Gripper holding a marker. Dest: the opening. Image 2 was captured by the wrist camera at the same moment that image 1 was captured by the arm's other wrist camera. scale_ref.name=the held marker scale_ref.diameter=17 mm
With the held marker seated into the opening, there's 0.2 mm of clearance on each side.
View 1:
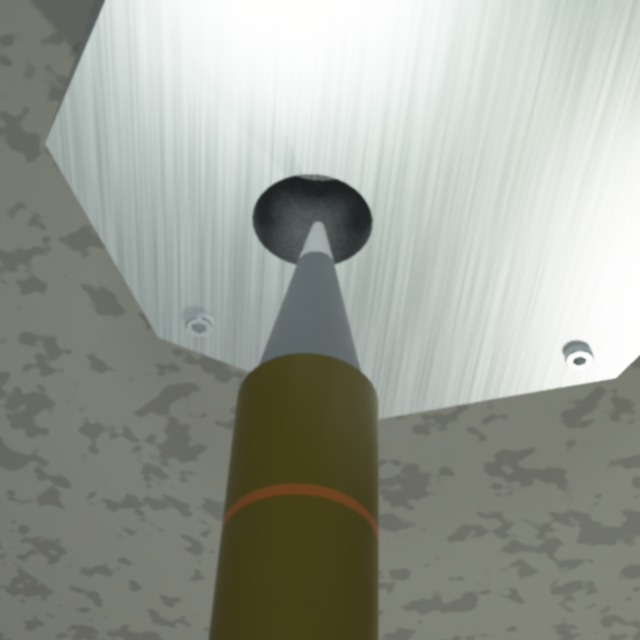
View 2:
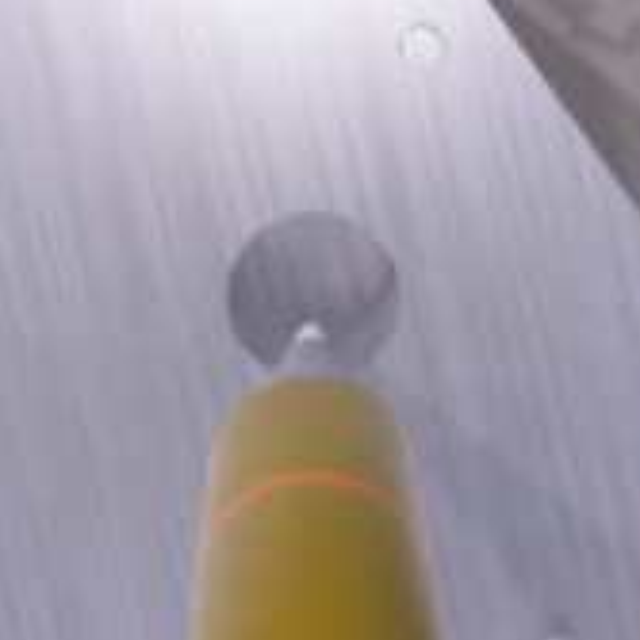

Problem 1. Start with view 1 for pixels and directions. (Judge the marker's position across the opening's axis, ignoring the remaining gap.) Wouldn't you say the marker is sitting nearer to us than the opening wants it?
Yes
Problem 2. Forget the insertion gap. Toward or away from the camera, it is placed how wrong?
Too much toward the camera
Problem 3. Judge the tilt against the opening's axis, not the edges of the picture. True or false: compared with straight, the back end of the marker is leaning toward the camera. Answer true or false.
true
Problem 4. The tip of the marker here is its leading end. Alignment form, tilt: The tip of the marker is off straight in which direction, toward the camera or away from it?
The tip is off straight by 3° away from the camera.
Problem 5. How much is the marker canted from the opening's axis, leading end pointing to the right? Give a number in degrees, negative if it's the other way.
-1
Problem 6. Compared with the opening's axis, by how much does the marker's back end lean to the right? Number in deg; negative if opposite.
+1
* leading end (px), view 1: [318, 226]
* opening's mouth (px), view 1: [312, 222]
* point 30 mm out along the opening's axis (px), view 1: [299, 372]
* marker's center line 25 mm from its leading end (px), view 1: [311, 346]
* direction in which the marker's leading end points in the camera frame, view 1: [0.06, -0.66, 0.75]
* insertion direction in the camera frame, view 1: [0.07, -0.70, 0.71]
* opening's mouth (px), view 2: [314, 296]
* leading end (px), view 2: [310, 331]
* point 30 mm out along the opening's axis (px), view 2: [316, 391]
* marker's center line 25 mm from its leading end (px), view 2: [312, 427]
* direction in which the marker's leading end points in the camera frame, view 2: [-0.02, -0.13, 0.99]
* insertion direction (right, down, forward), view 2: [-0.02, -0.08, 1.00]
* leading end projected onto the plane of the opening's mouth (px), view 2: [310, 321]
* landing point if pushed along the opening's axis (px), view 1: [319, 210]
